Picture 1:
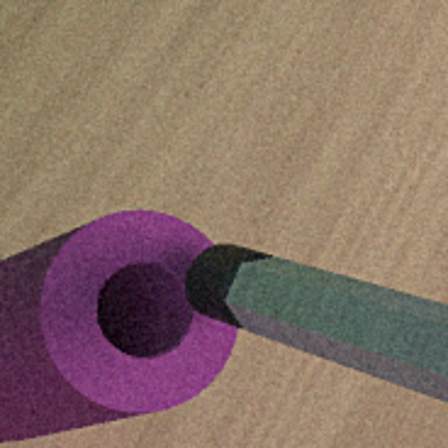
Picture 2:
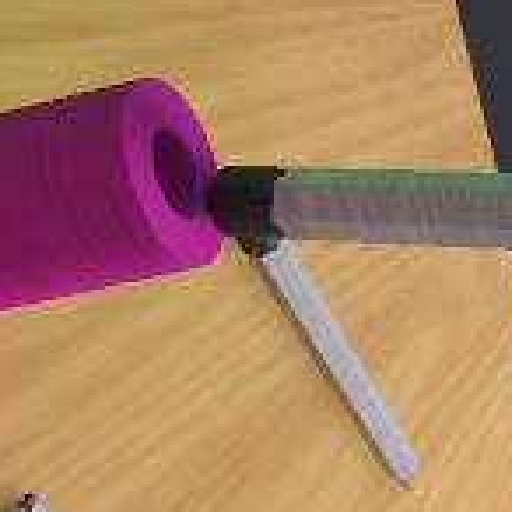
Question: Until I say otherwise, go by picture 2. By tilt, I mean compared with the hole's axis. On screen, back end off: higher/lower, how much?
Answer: Lower, 12°
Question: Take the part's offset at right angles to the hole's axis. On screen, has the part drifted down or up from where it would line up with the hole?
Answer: Down
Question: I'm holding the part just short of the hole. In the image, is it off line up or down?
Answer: down
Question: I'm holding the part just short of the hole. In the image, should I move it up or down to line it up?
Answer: up
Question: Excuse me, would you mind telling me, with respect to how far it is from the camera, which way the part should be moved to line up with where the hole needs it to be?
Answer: Nearer the camera
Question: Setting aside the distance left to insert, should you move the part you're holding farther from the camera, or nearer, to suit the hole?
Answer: Nearer
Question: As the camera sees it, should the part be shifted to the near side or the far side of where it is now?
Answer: the near side
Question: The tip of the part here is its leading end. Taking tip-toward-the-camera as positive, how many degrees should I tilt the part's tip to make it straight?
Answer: 14 degrees
